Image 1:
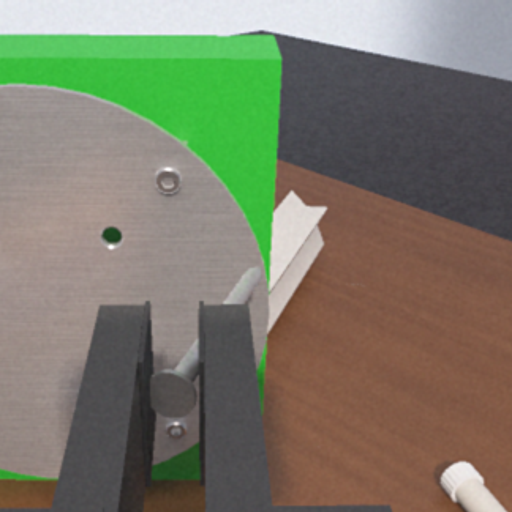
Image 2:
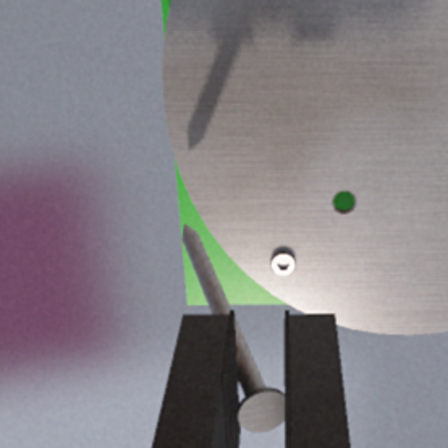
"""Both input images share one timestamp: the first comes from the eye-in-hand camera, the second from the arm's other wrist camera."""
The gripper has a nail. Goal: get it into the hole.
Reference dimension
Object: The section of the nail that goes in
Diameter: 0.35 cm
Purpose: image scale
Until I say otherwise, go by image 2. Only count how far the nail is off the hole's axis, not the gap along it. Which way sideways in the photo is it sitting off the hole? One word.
left

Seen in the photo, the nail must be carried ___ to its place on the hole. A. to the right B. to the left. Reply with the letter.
A

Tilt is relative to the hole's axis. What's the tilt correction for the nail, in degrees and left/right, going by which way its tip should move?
16° right

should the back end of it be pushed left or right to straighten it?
left

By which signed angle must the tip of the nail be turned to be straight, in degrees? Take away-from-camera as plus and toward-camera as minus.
+7°

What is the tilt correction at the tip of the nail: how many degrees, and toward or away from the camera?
7° away from the camera
